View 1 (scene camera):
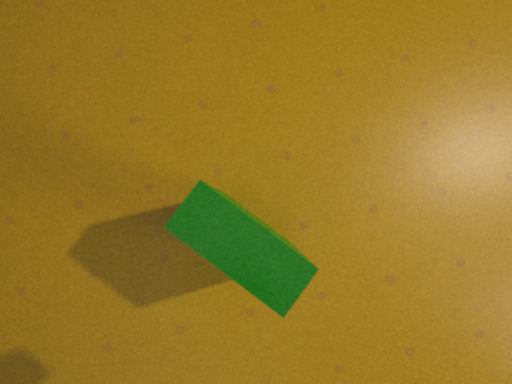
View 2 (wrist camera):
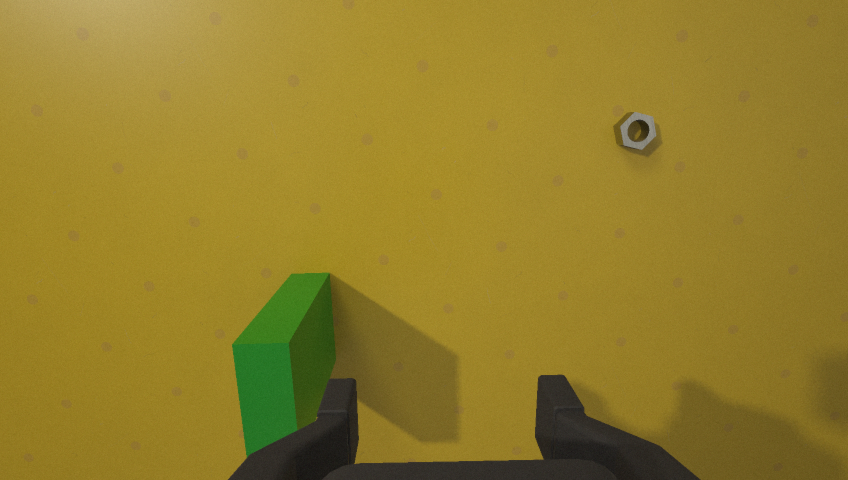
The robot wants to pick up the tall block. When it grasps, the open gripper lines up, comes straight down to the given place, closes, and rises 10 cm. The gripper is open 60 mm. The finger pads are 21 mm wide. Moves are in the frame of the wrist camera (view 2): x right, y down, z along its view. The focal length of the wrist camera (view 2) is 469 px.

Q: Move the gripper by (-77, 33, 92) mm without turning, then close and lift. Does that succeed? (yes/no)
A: yes

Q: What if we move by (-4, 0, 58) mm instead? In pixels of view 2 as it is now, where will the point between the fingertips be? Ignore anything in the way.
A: (432, 363)

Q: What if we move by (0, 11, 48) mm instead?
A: (441, 395)

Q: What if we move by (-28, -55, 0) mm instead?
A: (363, 246)

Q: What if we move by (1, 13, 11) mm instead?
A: (447, 434)

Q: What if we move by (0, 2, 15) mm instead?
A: (445, 400)

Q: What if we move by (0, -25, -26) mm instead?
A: (451, 354)
